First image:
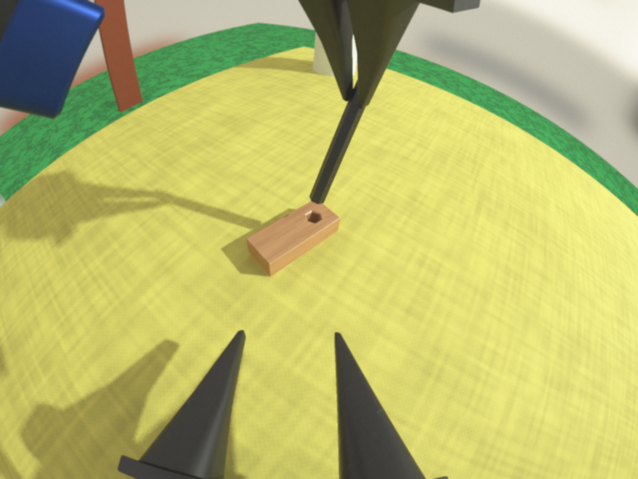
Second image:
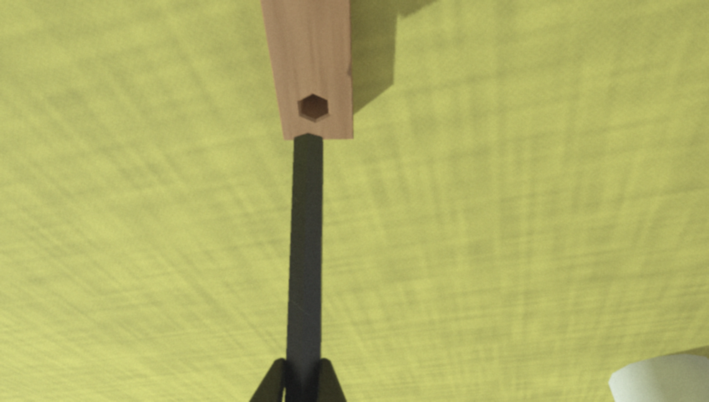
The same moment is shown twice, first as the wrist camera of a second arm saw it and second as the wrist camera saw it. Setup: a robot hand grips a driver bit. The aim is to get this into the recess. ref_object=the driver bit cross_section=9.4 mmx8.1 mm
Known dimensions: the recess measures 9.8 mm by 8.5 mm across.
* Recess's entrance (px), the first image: [313, 216]
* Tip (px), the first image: [316, 200]
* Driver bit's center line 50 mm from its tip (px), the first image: [349, 121]
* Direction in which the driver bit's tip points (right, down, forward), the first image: [-0.34, 0.76, 0.55]
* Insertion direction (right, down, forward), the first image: [-0.09, 0.62, 0.78]
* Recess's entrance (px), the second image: [314, 108]
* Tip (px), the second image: [309, 139]
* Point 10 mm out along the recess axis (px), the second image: [312, 129]
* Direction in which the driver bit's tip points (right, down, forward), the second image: [-0.01, -0.94, 0.35]
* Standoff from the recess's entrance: 0.0146 m
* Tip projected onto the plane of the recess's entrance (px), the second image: [311, 108]
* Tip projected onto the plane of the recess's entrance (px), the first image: [314, 217]

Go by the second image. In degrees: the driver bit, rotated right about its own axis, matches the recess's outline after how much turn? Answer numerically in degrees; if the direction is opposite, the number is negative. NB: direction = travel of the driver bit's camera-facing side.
-1

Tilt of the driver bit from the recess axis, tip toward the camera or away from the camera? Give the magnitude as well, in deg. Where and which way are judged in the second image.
Toward, 21°

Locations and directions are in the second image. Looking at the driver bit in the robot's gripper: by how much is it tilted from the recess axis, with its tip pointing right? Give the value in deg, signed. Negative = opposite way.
-3

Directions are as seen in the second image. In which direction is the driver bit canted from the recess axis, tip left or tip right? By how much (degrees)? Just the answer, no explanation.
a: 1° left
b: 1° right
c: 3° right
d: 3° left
d

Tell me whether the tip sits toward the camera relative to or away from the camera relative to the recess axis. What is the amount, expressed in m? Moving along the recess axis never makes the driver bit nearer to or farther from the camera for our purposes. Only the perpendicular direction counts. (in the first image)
Toward, 0.0006 m

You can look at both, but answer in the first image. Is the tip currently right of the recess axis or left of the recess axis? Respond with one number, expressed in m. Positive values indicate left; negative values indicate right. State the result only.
-0.0005

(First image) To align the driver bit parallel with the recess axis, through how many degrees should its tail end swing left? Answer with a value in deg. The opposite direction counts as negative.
+14

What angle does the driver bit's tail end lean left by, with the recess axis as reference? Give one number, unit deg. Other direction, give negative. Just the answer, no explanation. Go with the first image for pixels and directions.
-14
